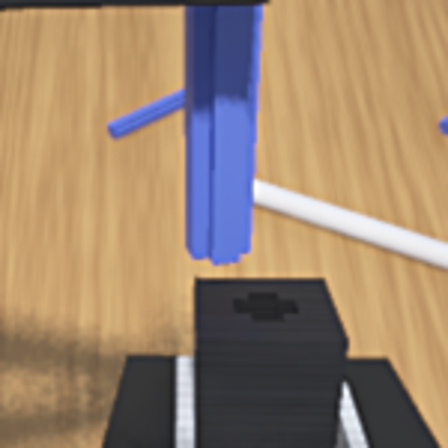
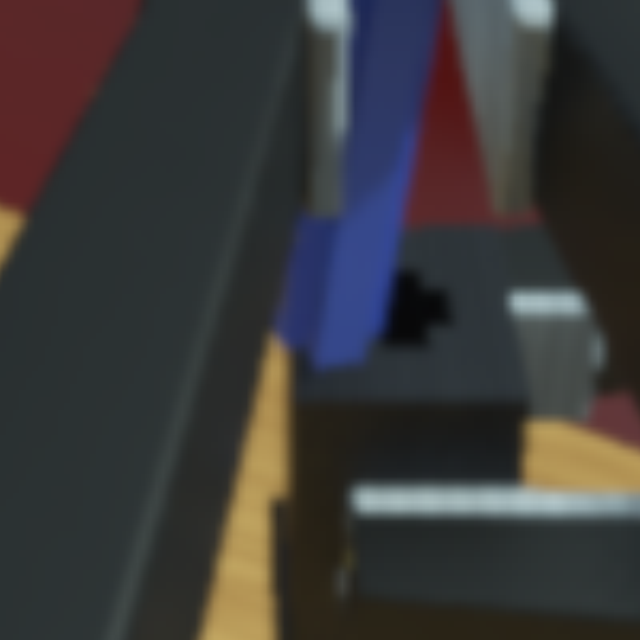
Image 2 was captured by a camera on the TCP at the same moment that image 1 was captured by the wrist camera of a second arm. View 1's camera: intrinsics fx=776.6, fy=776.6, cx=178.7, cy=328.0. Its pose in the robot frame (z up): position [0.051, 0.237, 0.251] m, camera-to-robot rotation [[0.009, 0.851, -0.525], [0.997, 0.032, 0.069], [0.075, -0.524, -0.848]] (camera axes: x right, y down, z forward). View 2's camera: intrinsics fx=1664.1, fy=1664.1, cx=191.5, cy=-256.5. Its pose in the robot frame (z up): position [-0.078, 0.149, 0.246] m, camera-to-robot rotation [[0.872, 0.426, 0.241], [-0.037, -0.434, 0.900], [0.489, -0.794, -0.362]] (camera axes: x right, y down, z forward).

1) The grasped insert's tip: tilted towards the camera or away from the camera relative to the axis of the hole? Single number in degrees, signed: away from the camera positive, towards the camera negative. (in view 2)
0
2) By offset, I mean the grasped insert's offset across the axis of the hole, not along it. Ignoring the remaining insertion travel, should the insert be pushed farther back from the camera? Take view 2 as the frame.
Yes.
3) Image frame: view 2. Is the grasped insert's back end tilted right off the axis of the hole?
yes
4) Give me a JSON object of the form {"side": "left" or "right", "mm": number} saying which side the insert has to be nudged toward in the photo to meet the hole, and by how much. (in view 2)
{"side": "right", "mm": 6.5}
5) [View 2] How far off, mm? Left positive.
6.5 mm
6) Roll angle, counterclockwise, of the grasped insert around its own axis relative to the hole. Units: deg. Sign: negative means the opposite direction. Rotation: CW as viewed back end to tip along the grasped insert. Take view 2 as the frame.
+15
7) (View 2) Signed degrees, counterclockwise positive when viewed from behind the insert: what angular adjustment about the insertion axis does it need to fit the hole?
-15
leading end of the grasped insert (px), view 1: x=217, y=251
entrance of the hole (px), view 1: x=265, y=306
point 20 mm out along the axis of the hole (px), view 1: x=275, y=160
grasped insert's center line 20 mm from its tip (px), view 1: x=220, y=111
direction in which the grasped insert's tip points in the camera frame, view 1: [0.01, 0.84, 0.55]
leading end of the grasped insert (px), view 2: x=322, y=326
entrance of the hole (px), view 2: x=400, y=308
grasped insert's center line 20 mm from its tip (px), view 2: x=352, y=142
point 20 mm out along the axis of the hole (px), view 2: x=409, y=130
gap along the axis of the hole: 5.0 mm
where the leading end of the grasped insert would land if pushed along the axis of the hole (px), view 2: x=321, y=368
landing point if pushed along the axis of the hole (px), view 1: x=216, y=284
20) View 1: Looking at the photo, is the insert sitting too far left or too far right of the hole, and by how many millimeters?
Too far left, 7.0 mm
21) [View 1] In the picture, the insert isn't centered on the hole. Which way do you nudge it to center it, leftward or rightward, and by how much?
Rightward, 7.0 mm
